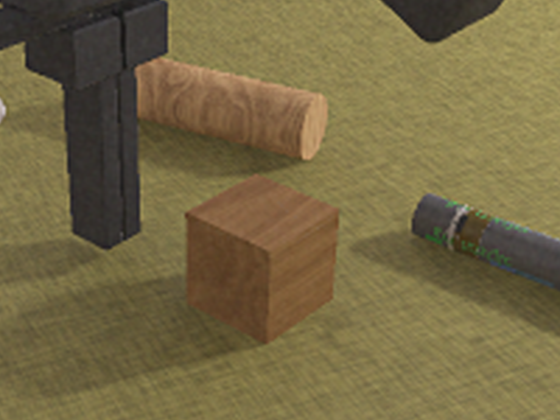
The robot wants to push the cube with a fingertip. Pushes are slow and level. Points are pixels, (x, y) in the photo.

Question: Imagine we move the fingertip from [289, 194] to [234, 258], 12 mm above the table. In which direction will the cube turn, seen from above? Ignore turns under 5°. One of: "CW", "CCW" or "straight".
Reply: CCW
